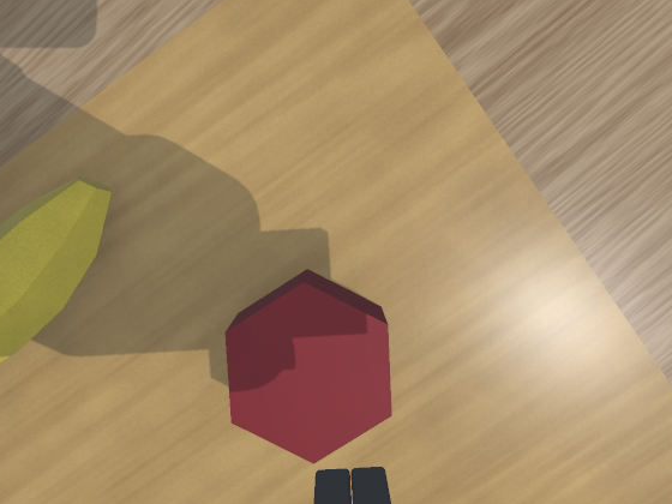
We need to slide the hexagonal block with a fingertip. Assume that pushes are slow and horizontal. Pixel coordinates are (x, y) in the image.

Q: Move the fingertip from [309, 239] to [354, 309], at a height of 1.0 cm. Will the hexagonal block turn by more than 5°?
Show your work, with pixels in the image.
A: In the image, it goes mostly down.
The center of mass is at [310, 361].
The push's line passes right of the center of mass.
Pushing down, right of the center of mass, turns it clockwise.
Answer: Yes
